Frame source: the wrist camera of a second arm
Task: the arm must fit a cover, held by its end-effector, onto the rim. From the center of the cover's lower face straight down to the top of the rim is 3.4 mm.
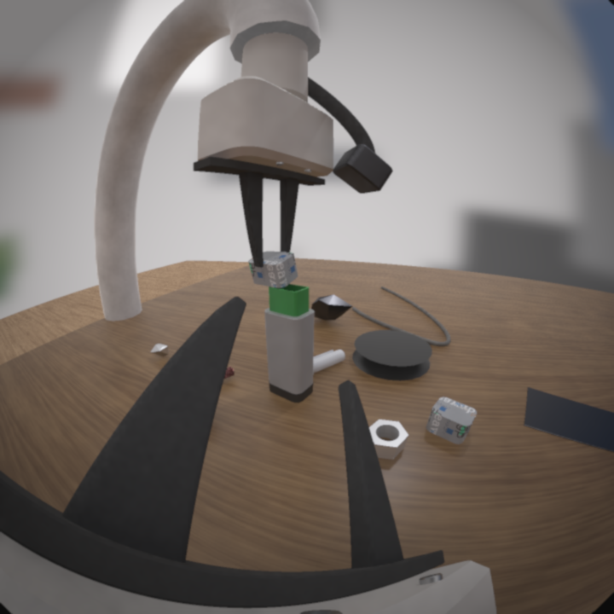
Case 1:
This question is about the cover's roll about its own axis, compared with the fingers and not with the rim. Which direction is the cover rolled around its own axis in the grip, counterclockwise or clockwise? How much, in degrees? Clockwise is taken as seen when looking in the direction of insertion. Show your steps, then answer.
Across its leading end, its midline runs from [260, 276] to [292, 281]
Square in the fingers, that would run from [260, 276] to [292, 281]
So it's rolled about 0°
Answer: 0 degrees

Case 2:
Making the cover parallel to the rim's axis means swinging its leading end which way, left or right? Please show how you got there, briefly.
Leading end at [275, 279]
10 mm back along its center line: [273, 268]
If it were straight, that would be at [275, 267]
The difference has a component of 2.1 px left
At about 1.24 px/mm, that's 2.1 / 1.24 = 1.7 mm
Its back end leans asin(1.7 / 10) = 10° that way, so its leading end points right
Answer: left

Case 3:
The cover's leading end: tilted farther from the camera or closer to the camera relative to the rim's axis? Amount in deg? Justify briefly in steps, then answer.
If it were straight, the cover would be seen about 77° from end-on
It's seen about 66° from end-on
Its back end leans 77 - 66 = 11° closer to the camera, so its leading end points farther from the camera
Answer: 11 degrees farther
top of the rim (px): [288, 287]
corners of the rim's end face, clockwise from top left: [267, 287], [282, 282], [310, 287], [296, 292]
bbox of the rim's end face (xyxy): [267, 282, 310, 292]
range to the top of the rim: 20.5 cm
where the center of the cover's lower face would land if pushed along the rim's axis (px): [275, 283]
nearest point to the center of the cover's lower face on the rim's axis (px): [288, 282]
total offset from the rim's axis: 17.0 mm
